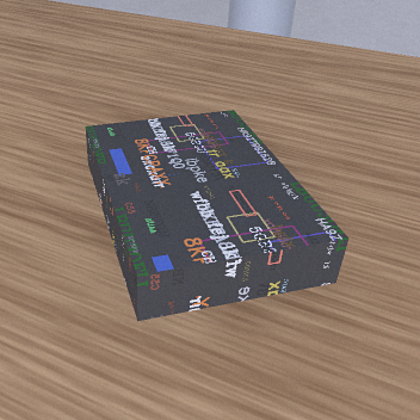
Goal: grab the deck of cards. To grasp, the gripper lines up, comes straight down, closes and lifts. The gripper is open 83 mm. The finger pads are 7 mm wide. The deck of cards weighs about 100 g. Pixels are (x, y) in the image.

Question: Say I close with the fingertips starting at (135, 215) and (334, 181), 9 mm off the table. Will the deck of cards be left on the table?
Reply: Yes
